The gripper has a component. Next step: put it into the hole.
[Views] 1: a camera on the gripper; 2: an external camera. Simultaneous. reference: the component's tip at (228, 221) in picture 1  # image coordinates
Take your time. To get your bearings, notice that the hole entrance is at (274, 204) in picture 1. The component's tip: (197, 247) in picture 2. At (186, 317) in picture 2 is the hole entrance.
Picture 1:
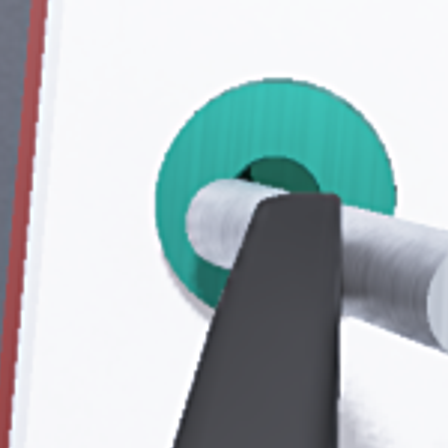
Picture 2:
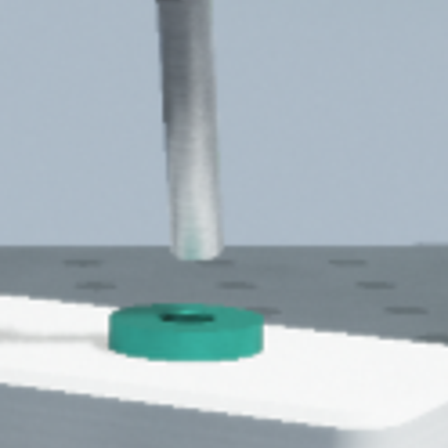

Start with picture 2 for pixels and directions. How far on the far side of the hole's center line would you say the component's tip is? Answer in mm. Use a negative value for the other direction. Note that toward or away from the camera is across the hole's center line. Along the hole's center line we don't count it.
2
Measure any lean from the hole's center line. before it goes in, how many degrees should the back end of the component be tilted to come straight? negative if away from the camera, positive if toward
-21°
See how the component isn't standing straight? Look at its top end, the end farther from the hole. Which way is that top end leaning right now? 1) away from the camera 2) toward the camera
2
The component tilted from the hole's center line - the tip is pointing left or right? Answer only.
right
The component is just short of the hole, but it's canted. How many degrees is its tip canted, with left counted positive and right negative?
-4°
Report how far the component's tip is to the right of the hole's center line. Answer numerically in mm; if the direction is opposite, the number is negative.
1
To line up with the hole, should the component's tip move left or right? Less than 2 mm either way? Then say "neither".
neither
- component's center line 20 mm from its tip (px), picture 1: (323, 251)
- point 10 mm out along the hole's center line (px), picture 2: (188, 227)
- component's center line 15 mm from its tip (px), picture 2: (191, 125)
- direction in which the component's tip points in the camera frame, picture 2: [0.08, 0.79, 0.61]
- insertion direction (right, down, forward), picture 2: [-0.01, 0.96, 0.29]
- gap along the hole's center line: 7 mm
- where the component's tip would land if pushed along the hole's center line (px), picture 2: (195, 313)
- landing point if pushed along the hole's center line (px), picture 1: (237, 203)
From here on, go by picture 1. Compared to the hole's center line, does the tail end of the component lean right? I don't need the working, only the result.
yes
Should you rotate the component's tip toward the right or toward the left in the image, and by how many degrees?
Toward the right, 21°
